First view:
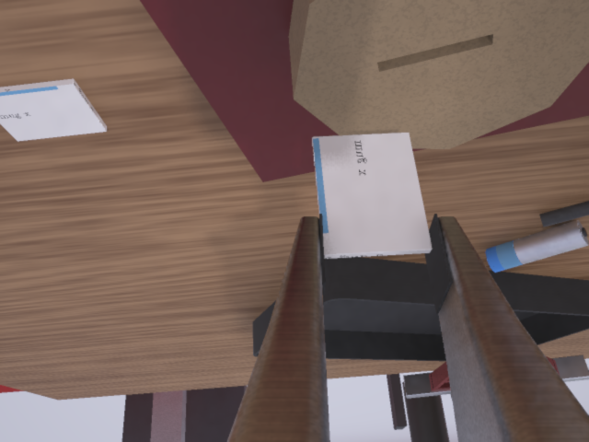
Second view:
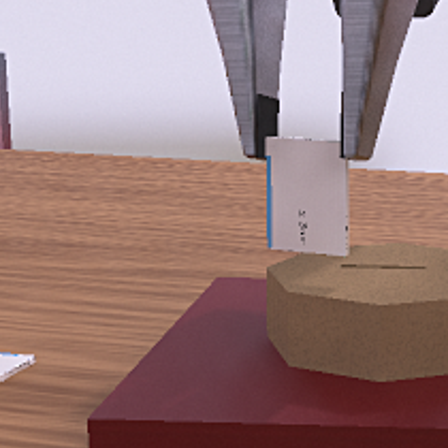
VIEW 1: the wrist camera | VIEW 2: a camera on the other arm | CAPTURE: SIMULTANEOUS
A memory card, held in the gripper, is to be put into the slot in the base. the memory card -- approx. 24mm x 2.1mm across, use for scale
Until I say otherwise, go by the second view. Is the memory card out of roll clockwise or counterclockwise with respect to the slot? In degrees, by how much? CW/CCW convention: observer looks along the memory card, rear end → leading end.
Clockwise, 16°
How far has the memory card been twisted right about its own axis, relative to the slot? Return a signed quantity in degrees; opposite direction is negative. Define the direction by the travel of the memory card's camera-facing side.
-16
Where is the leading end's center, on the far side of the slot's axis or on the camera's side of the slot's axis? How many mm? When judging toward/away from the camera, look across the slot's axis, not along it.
Camera's side, 12 mm
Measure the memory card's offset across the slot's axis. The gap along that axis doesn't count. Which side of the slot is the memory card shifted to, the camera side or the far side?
The camera side, 12 mm.
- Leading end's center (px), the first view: [360, 136]
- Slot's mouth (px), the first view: [434, 53]
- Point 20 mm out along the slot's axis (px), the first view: [452, 126]
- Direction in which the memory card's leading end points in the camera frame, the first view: [-0.06, -0.89, 0.45]
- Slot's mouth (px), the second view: [382, 267]
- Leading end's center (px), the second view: [307, 252]
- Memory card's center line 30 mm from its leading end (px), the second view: [307, 146]
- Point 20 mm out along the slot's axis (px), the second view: [383, 200]
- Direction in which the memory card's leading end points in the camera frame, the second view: [-0.02, 0.98, 0.21]
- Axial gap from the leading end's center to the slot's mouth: 7 mm
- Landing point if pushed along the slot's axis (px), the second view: [307, 277]
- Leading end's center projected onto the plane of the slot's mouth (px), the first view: [356, 113]
